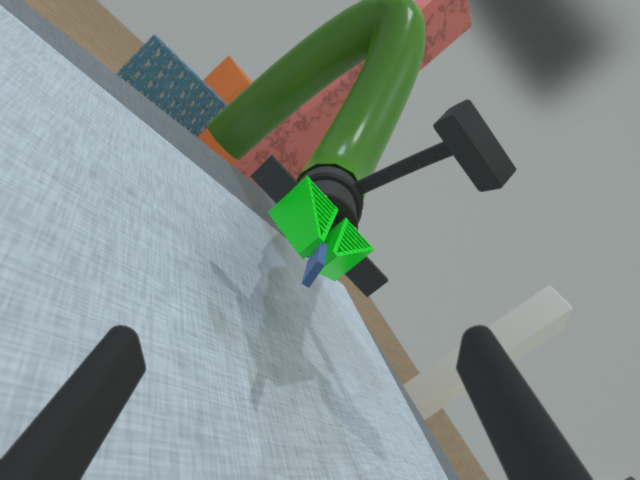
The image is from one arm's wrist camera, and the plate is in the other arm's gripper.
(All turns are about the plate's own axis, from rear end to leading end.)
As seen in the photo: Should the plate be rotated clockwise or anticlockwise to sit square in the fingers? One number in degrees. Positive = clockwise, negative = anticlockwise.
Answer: 15

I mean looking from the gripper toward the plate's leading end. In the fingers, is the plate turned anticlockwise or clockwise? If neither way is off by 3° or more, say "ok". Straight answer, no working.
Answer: Clockwise
